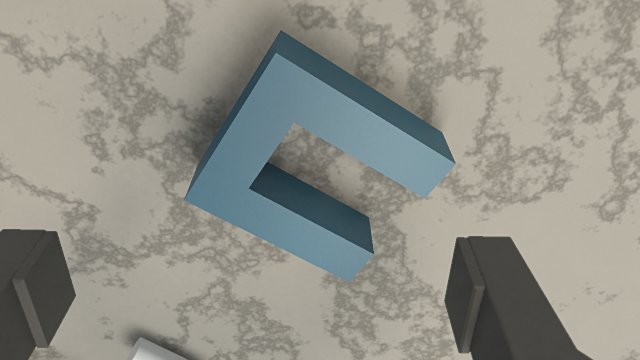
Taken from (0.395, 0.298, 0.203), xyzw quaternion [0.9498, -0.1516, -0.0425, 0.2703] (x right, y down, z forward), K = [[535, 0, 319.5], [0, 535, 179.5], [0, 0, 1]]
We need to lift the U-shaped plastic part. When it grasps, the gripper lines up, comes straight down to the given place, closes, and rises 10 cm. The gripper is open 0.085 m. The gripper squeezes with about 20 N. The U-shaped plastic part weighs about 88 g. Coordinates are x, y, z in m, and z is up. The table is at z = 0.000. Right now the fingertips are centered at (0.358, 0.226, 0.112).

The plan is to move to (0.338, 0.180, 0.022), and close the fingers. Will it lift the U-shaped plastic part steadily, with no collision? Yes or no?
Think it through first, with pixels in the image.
Open fingertips: (173, 213) and (378, 217)
Their height above the table: 0.022 m
Way in: clear.
The fingers overlap it by 0.004 m from their tips.
Width at the pads: 0.059 m
Once gripped, the pads press on it head-on.
Weight: about 88 g
Center of mass: (306, 158), 0.027 m horizontally from the middle of where it's gripped
The pads can hold that.
Answer: Yes

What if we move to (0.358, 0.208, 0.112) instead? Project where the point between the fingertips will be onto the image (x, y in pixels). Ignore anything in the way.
(287, 321)

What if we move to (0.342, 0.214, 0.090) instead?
(227, 260)

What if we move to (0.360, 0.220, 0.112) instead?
(276, 286)

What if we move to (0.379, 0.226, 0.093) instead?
(347, 195)
